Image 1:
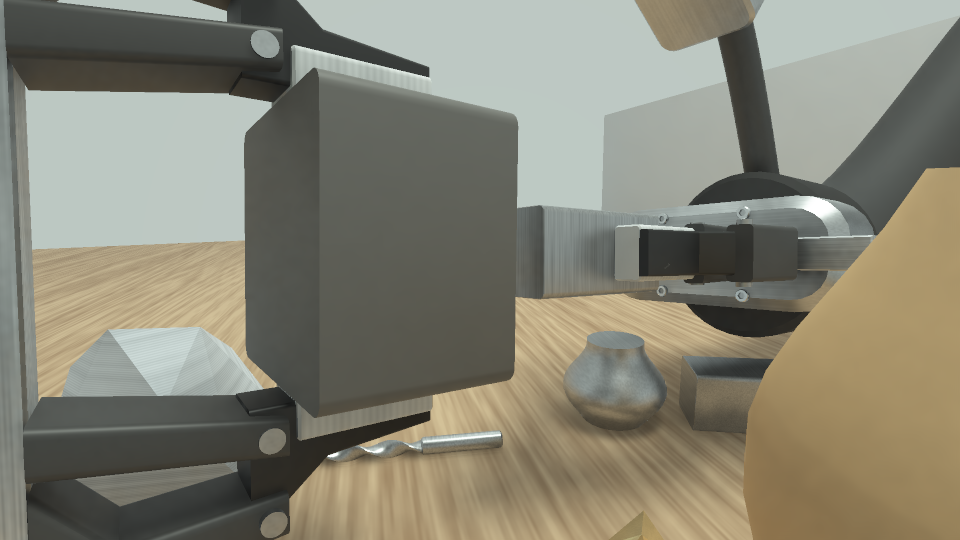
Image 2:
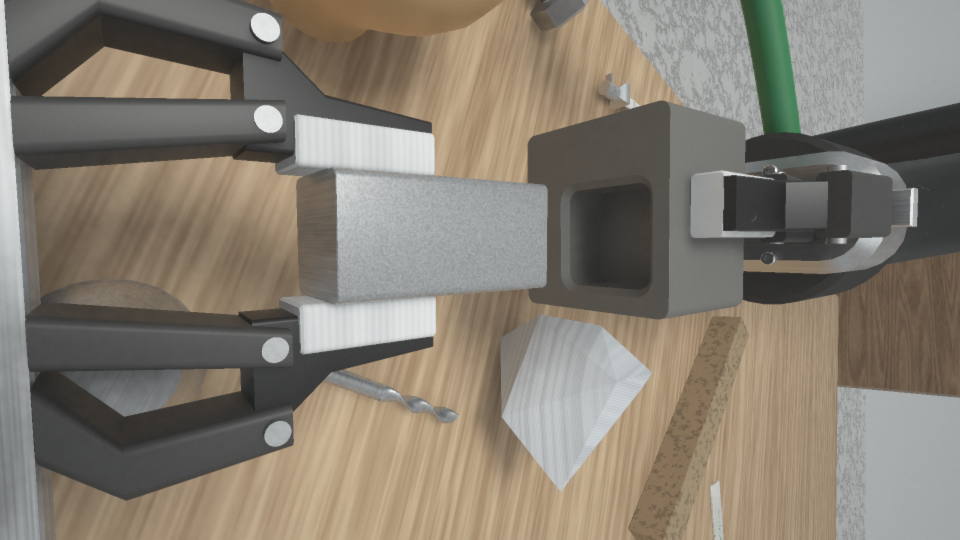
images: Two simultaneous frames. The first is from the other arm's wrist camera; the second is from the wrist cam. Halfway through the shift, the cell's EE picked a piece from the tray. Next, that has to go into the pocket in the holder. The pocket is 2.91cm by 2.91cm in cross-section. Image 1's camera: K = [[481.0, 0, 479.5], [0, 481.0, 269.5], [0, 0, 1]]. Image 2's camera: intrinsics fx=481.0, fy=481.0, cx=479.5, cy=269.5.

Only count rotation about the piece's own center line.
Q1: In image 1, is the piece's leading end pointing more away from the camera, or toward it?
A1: toward
